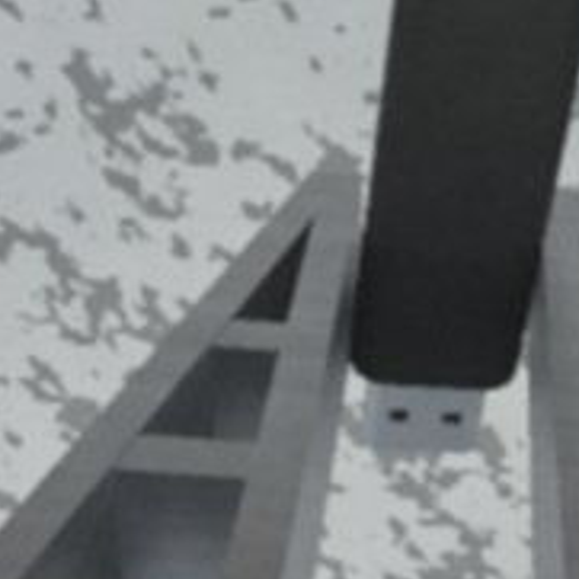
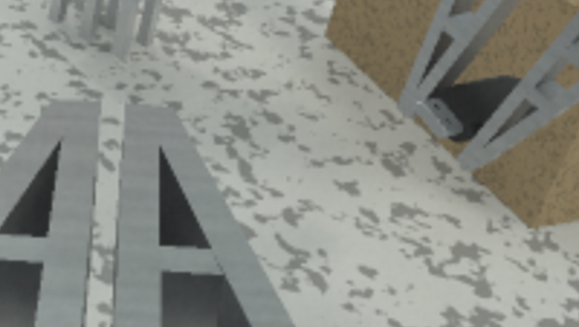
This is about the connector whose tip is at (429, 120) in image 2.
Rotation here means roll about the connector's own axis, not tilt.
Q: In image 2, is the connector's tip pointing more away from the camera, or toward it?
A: Toward

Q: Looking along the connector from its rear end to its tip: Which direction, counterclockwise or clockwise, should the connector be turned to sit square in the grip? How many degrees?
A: Clockwise, 7 deg
